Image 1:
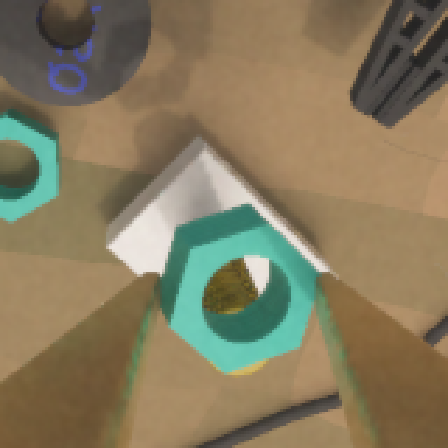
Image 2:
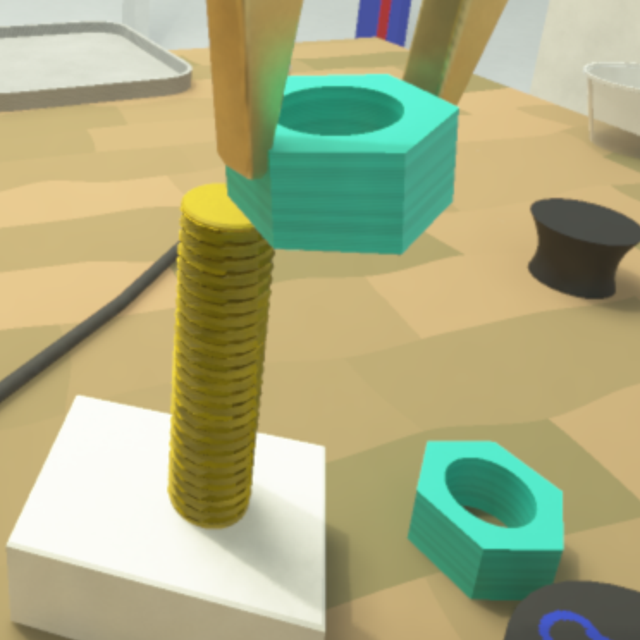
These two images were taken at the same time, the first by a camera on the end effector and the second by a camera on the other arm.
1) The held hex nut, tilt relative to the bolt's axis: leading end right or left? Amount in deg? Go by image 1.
left, 7 deg
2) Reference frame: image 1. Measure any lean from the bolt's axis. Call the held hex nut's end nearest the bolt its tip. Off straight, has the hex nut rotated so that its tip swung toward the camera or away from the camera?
Toward the camera
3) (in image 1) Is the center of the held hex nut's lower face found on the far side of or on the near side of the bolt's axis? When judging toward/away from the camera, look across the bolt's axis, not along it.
near side
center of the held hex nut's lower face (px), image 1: (227, 273)
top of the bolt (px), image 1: (239, 343)
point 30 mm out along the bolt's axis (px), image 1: (262, 413)
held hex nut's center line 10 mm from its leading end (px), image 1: (241, 292)
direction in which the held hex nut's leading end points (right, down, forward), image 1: [-0.25, -0.26, 0.93]
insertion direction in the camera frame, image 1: [-0.12, -0.23, 0.96]
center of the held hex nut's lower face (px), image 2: (335, 200)
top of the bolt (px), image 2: (229, 202)
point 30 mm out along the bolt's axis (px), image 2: (242, 16)
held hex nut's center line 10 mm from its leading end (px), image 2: (334, 134)
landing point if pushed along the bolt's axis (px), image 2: (329, 249)
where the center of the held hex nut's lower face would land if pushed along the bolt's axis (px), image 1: (223, 260)
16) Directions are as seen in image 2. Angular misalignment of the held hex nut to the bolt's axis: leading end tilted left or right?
right
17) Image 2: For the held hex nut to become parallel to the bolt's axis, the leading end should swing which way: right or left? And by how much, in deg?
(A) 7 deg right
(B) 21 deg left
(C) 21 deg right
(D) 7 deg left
D
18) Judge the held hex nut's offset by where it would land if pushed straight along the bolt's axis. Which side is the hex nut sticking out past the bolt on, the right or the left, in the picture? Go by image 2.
right
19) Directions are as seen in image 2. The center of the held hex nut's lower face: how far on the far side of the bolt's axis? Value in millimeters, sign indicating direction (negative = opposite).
-10.7
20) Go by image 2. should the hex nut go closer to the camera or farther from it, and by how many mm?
farther from the camera, 10.7 mm
